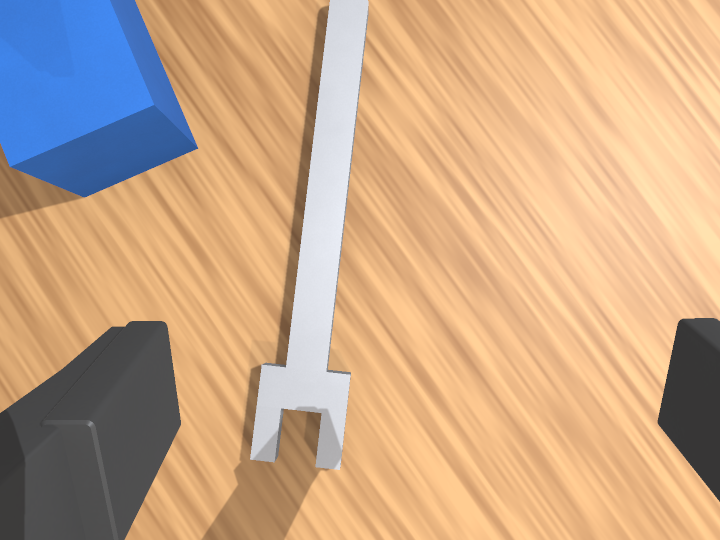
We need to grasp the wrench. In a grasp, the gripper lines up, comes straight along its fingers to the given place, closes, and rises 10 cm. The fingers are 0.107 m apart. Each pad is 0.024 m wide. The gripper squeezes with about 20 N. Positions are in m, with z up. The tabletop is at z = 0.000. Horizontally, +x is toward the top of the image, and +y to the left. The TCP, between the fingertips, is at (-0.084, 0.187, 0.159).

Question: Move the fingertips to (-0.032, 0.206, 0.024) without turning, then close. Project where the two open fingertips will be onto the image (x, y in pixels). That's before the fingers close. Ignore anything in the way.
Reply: (232, 230) and (465, 228)

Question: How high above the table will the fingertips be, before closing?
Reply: 0.024 m

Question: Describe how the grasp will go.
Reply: The fingers miss it, and close on air.
